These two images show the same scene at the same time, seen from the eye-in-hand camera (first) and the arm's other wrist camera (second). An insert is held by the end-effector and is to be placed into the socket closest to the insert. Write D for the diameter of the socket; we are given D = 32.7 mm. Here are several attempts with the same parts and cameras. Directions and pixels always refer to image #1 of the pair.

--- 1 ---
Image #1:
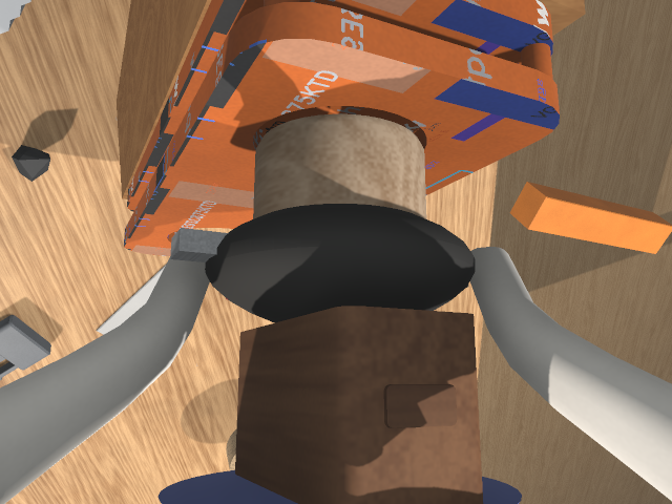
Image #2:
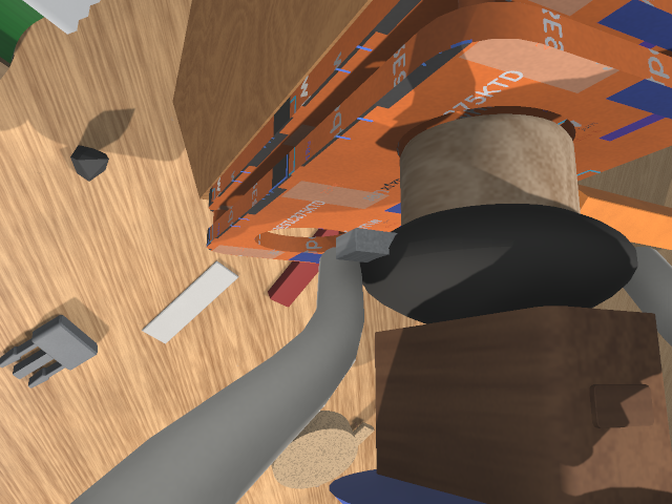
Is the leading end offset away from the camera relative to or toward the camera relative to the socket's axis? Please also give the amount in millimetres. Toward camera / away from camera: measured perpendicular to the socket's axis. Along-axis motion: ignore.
0.0 mm

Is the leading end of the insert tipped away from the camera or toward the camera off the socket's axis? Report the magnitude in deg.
0°

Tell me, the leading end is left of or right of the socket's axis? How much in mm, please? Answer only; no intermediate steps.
0.0 mm

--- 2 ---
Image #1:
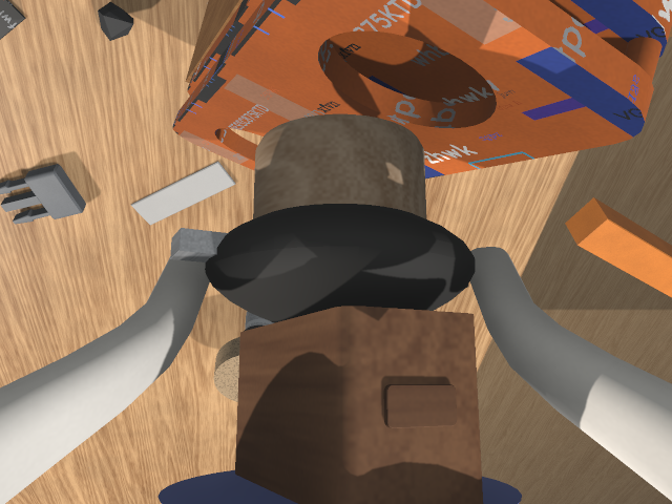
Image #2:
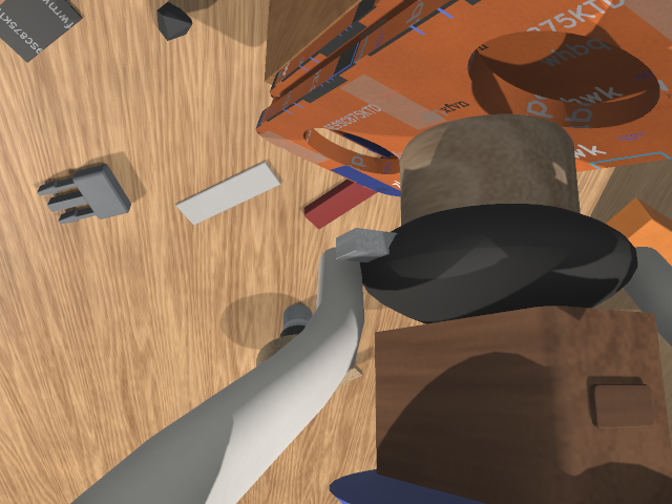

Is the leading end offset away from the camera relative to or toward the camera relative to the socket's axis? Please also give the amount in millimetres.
away, 8.7 mm

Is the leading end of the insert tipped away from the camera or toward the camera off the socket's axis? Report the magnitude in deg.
away, 6°

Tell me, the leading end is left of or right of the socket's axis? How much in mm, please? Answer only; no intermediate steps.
left, 7.4 mm

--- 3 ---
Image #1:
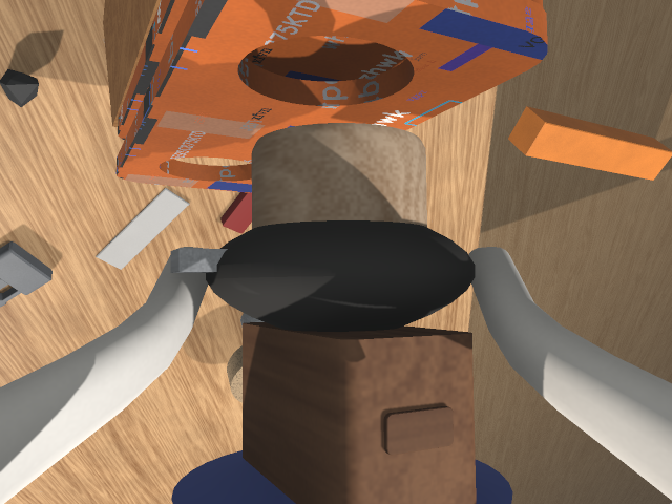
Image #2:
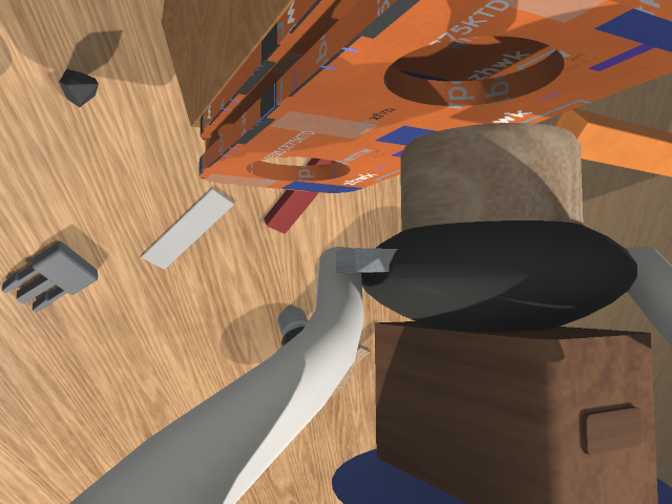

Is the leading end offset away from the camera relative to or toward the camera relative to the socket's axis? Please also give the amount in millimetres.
toward, 1.0 mm

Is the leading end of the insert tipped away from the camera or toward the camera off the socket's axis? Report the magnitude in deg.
toward, 2°

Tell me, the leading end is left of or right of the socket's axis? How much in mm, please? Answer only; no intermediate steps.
right, 2.4 mm

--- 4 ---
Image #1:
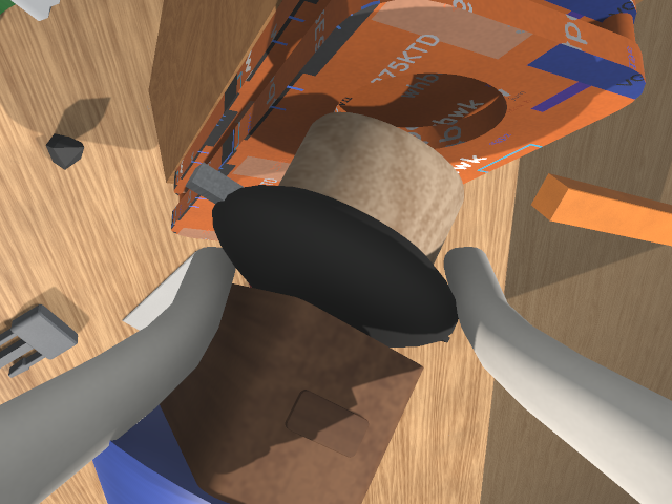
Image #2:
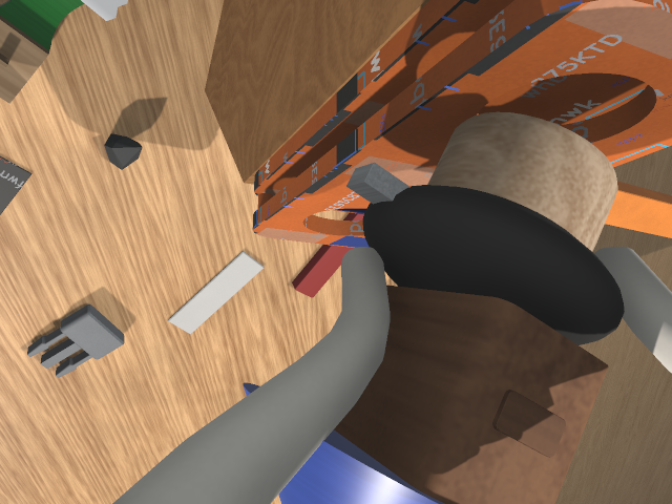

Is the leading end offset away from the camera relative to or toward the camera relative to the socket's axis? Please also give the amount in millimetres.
toward, 0.8 mm

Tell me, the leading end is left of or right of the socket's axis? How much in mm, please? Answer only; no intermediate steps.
left, 5.9 mm

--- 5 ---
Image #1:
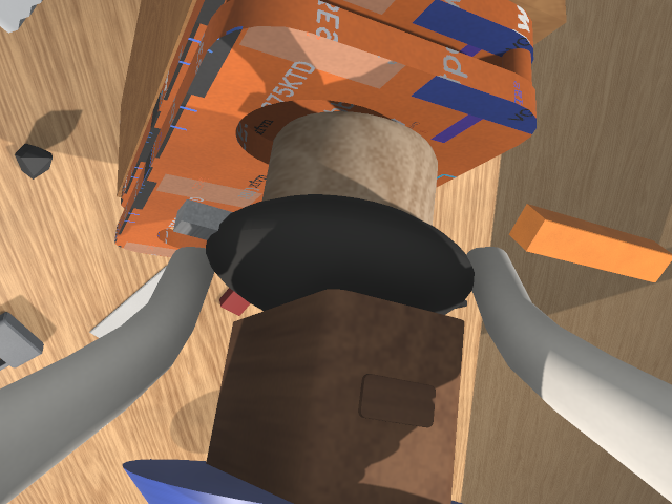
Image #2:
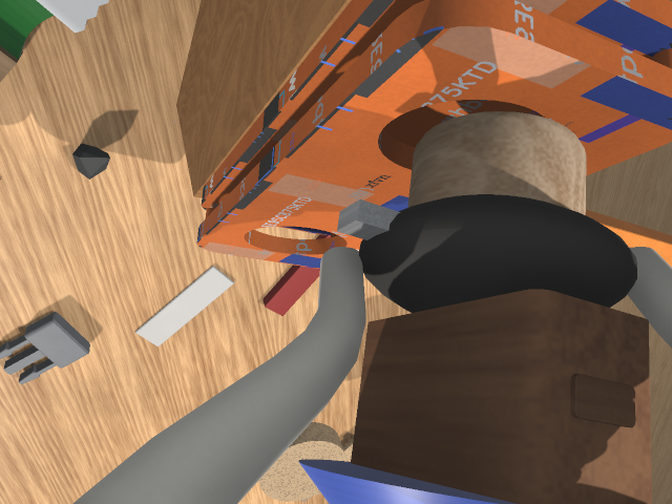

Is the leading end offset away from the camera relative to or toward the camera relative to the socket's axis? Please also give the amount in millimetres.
away, 0.4 mm

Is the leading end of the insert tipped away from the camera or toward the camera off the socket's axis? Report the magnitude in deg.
away, 2°

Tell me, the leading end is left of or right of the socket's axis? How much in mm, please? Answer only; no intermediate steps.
right, 6.6 mm

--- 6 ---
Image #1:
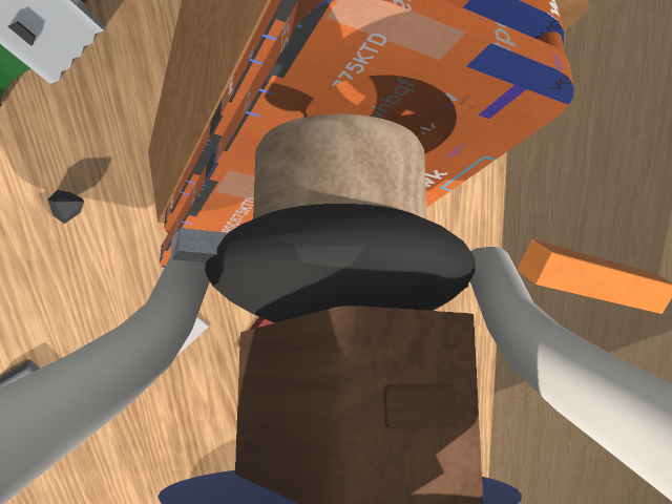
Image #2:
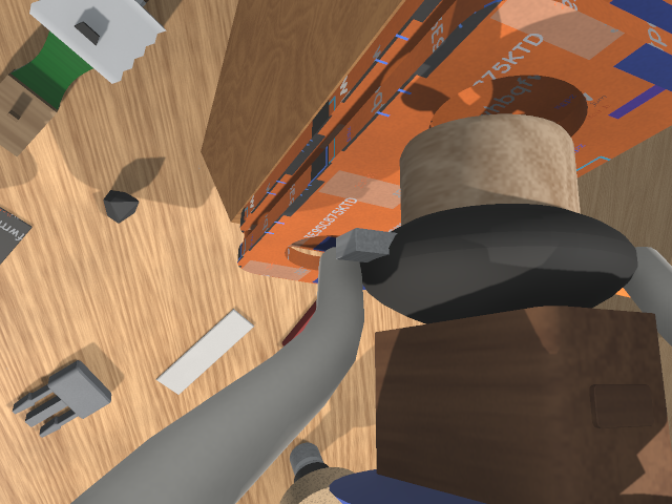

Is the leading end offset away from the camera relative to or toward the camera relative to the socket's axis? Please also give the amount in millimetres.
toward, 10.9 mm

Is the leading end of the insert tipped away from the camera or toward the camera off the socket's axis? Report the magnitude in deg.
toward, 9°

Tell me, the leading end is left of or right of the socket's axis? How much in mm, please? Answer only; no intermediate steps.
left, 7.9 mm
